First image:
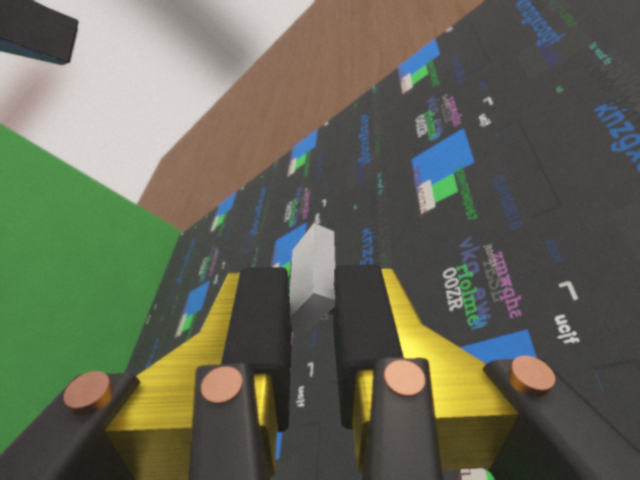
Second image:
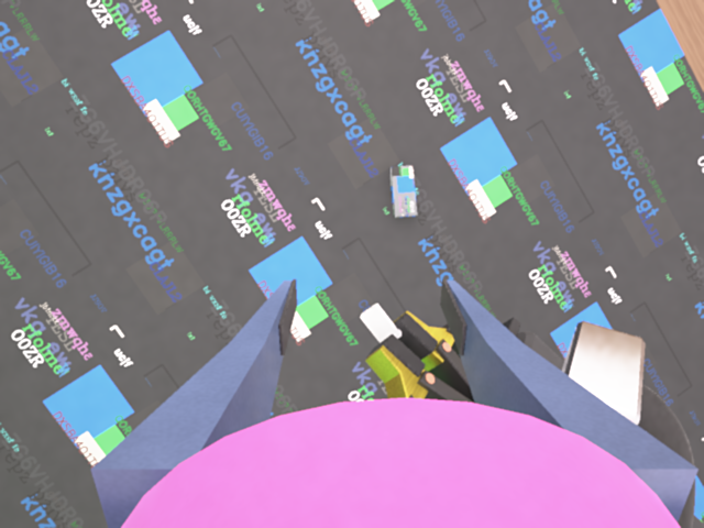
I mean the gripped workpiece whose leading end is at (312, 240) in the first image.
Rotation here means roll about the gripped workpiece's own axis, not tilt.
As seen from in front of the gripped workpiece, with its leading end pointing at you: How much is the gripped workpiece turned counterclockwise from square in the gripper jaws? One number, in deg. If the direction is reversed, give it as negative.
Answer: 30
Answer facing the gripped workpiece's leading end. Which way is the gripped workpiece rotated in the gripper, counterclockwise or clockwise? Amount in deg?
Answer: 30 degrees counterclockwise
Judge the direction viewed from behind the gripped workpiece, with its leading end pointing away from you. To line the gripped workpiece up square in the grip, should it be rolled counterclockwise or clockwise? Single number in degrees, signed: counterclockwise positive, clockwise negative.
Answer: 30
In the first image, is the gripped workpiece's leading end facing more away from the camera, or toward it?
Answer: Away
